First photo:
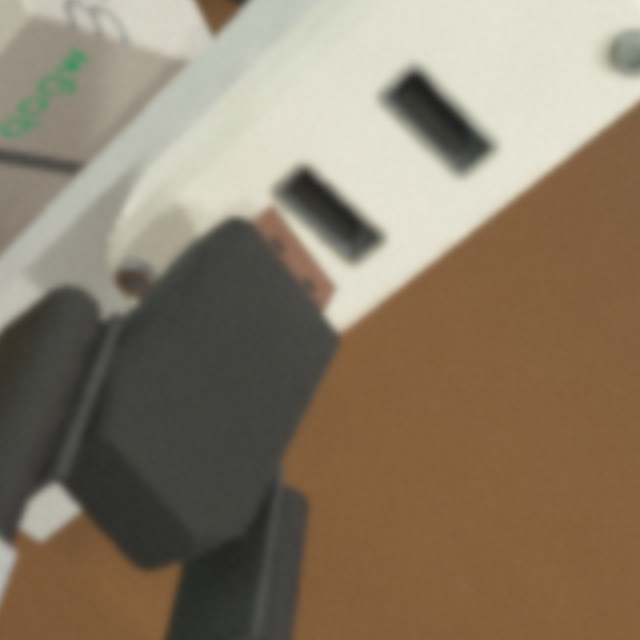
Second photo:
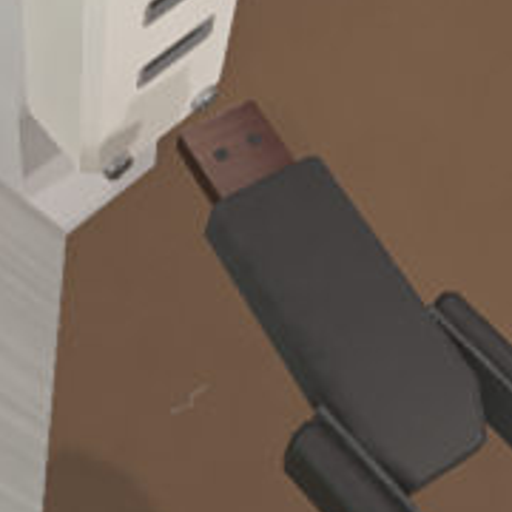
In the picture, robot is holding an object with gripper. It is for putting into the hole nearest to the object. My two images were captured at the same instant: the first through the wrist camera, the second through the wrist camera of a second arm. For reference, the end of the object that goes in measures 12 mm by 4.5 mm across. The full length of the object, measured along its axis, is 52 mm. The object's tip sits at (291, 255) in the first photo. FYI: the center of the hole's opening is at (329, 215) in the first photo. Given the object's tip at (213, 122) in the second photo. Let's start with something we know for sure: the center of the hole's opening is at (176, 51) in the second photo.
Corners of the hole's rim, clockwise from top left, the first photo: (274, 192), (304, 165), (383, 238), (353, 262)
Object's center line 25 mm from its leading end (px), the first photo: (225, 353)
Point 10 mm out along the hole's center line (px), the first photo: (317, 262)
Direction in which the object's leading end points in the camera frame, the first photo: [0.16, -0.49, 0.86]
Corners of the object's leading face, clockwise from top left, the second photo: (178, 130), (252, 97), (246, 114), (174, 147)
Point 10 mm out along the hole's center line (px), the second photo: (223, 101)
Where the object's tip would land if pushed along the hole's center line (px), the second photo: (160, 66)
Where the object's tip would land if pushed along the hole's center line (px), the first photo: (305, 204)
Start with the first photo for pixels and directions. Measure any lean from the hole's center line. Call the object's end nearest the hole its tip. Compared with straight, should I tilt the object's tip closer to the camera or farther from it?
Closer to the camera.
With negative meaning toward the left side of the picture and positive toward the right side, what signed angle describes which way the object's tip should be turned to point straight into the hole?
-8°
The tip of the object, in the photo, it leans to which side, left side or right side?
right
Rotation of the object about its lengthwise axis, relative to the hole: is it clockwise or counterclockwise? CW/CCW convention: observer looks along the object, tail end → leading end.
Clockwise
